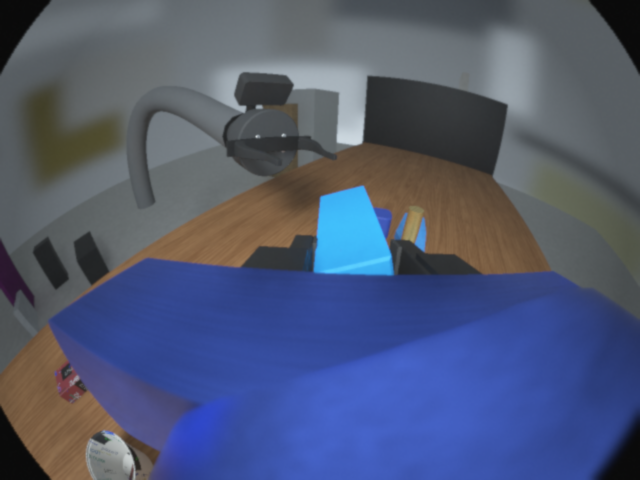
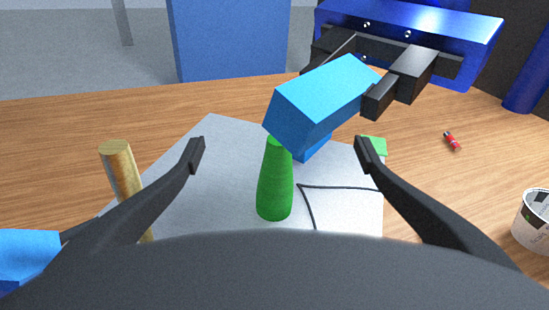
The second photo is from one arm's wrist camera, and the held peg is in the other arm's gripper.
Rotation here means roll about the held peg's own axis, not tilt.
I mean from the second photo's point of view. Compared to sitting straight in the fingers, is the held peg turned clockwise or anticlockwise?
Clockwise

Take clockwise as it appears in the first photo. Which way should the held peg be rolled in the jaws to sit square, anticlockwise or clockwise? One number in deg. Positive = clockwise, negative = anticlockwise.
19
